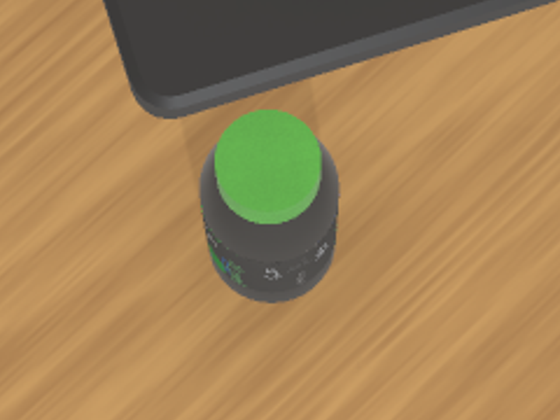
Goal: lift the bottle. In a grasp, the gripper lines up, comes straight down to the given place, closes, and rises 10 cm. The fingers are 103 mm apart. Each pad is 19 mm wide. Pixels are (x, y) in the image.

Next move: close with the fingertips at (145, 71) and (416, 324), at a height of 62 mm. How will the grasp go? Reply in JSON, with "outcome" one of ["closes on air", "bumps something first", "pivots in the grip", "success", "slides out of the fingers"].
{"outcome": "success"}
